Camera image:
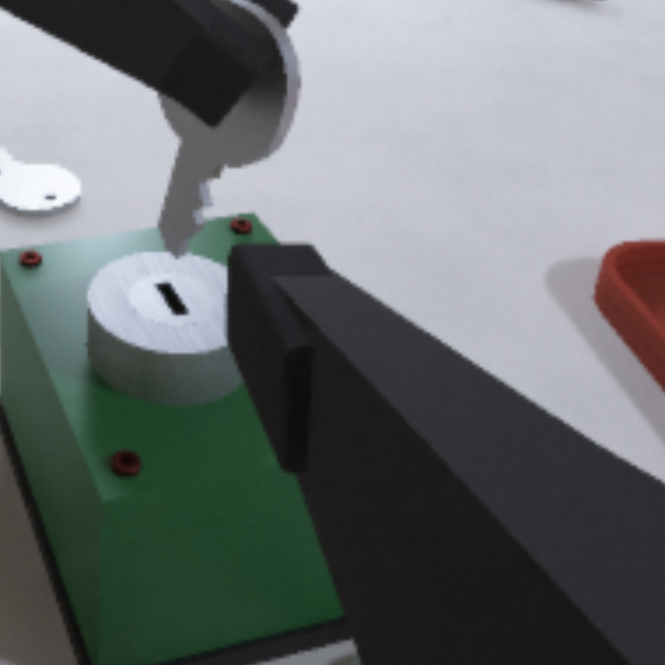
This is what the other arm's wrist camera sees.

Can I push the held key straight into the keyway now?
No. Swing the held key's rear end 10 degrees left, pivoting on its leading end. Turn it 22 degrees clockwise, as seen from its rear end. Then slide it straight in.

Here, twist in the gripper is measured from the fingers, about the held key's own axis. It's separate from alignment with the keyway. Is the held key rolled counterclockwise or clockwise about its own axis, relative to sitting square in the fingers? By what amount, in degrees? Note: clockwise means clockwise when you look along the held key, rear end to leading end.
29 degrees clockwise
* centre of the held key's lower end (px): (175, 252)
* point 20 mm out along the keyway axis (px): (177, 198)
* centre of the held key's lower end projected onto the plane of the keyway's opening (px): (172, 299)
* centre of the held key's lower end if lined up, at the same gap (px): (174, 251)
